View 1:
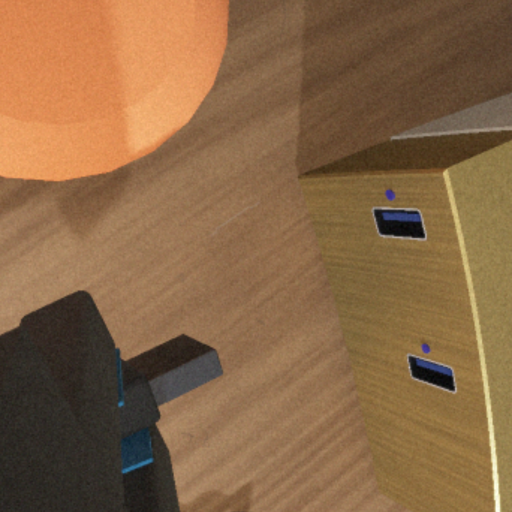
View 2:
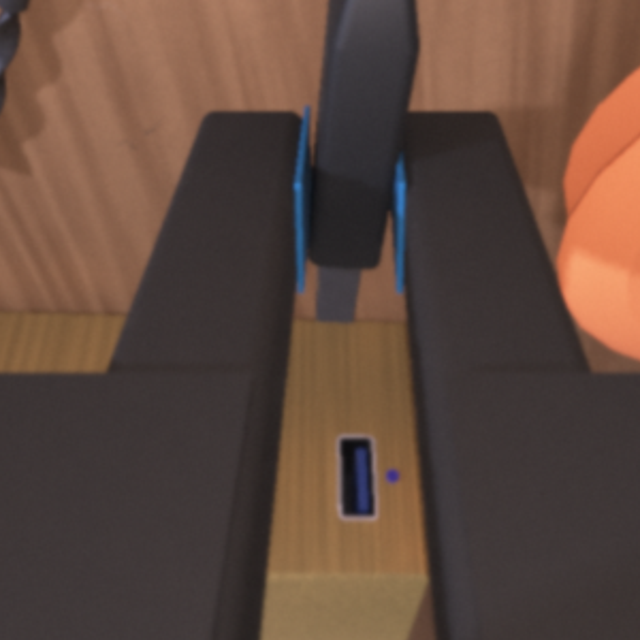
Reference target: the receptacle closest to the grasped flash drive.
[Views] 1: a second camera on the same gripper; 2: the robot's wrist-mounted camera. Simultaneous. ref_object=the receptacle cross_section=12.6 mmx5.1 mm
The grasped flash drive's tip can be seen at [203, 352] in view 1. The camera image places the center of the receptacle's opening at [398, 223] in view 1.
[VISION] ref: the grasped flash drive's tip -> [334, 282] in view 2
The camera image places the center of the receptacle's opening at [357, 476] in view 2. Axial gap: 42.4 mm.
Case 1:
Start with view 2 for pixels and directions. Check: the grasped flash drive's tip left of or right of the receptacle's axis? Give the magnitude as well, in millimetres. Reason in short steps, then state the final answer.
Tip at [334, 282], receptacle at [357, 476]
Gap along the axis ≈ 42.4 mm
Pushed straight in, it lands at [313, 454]
Its miss has a component of 46.2 px left
Scale that way ≈ 6.61 px/mm
Offset = 46.2 / 6.61 = 7.0 mm
Final answer: left, 7.0 mm
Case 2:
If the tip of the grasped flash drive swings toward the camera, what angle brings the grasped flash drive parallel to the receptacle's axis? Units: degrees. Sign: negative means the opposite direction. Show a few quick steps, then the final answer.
Tip at [334, 282]
30 mm back along its center line: [360, 96]
If it were straight, that would be at [357, 96]
The difference has a component of 0.7 px away from the camera
At about 6.53 px/mm, that's 0.7 / 6.53 = 0.1 mm
Its rear end leans asin(0.1 / 30) = 0° that way
Final answer: 0
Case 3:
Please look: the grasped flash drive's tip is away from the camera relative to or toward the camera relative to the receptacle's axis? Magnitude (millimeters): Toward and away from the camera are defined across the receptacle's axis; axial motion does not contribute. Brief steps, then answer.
View 2: tip at [334, 282], receptacle at [357, 476]
View 1: tip at [203, 352], receptacle at [398, 223]
Let g be the gap along the axis, d the offset away from view 2's camera, and s the offset to the right in view 2
s ≈ -7.0 mm
In view 2 it looks 21.1 mm out along the axis: 0.46 g + 0.89 d + 0.05 s = 21.1
In view 1 it looks 36.3 mm out along the axis: 0.78 g + 0.55 d - 0.29 s = 36.3
Solving: g = 42.4 mm, d = 2.2 mm
Final answer: away, 2.2 mm
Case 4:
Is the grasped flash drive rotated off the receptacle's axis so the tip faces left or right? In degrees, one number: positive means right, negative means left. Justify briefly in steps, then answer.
Tip at [334, 282]
30 mm back along its center line: [360, 96]
If it were straight, that would be at [357, 96]
The difference has a component of 2.9 px right
At about 10.01 px/mm, that's 2.9 / 10.01 = 0.3 mm
Its rear end leans asin(0.3 / 30) = 1° that way, so its tip points left
Final answer: -1
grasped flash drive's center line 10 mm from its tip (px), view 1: [148, 379]
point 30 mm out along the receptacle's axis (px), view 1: [265, 287]
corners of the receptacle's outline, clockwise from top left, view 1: [372, 208], [419, 210], [426, 238], [379, 234]
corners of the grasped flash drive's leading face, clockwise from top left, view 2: [317, 243], [353, 245], [353, 324], [314, 322]
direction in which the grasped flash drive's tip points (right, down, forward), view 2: [-0.10, 0.73, 0.68]
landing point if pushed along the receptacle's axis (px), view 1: [394, 256]
